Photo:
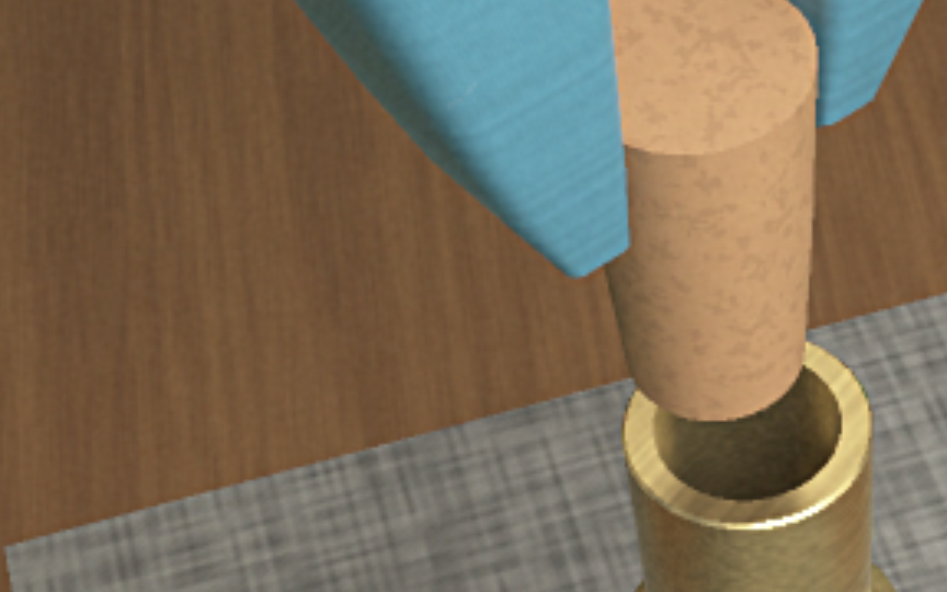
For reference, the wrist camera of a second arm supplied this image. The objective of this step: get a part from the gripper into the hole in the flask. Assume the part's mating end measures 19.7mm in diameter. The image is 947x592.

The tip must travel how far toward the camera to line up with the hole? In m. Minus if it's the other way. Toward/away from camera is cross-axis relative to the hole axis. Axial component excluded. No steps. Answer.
-0.0020

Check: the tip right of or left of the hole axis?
left

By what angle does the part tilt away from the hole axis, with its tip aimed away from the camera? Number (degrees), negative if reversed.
1.7
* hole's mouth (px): (747, 425)
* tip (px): (715, 349)
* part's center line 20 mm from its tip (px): (701, 194)
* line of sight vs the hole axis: 40.8°
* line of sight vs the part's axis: 41.3°
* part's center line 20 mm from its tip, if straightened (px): (700, 189)
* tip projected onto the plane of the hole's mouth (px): (723, 442)
